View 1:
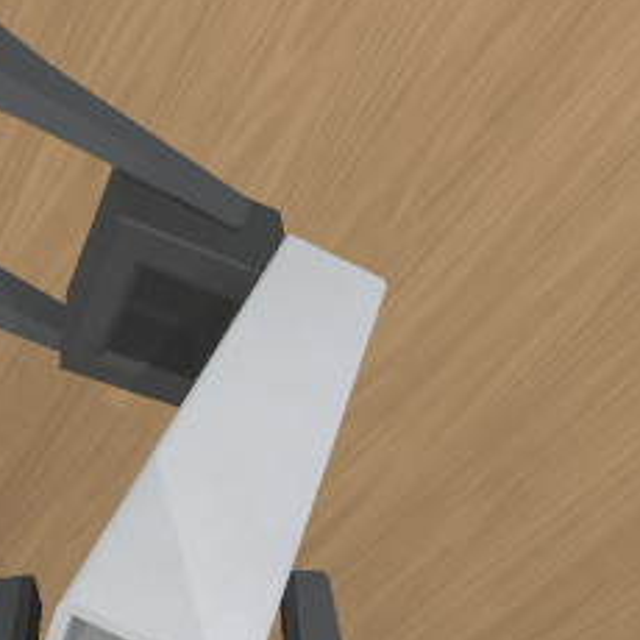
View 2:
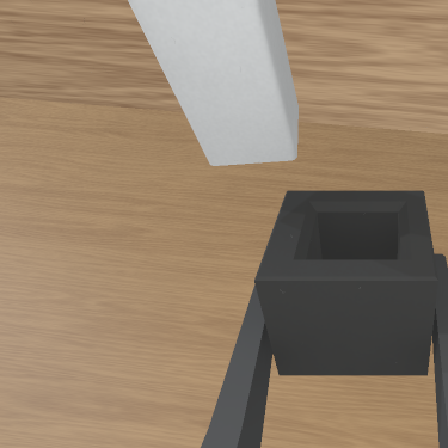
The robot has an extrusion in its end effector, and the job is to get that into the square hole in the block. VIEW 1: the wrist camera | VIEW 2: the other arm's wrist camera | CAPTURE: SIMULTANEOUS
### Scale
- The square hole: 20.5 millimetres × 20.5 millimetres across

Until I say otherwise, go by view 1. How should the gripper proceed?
Tilt the extrusion's rear end 16.5° right and 11.5° farther from the camera, pivoting on its tip. Roll it 4.5° clockwise, as seen from its rear end. Move the extrusion 28 mm left and 11 mm farther from the camera. Then slide it straight in.
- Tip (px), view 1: (315, 306)
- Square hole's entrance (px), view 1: (171, 332)
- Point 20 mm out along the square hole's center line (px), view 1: (173, 392)
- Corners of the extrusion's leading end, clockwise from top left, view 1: (287, 232), (389, 282), (340, 375), (245, 328)
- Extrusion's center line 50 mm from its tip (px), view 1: (252, 439)
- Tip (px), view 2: (256, 132)
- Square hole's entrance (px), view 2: (355, 227)
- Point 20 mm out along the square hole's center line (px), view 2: (351, 141)
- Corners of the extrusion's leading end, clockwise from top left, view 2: (218, 108), (298, 102), (297, 160), (208, 166)
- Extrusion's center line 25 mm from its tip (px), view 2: (218, 24)
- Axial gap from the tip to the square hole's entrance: 15 mm
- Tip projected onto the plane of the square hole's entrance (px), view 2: (267, 189)
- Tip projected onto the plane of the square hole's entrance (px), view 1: (305, 264)
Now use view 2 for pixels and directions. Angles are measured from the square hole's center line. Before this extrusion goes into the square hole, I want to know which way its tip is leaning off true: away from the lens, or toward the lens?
Away from the lens
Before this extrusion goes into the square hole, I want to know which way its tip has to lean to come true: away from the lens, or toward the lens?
Toward the lens
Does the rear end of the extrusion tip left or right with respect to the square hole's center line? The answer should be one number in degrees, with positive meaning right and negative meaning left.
-4.7
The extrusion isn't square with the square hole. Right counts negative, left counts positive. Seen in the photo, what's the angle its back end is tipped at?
4.7°
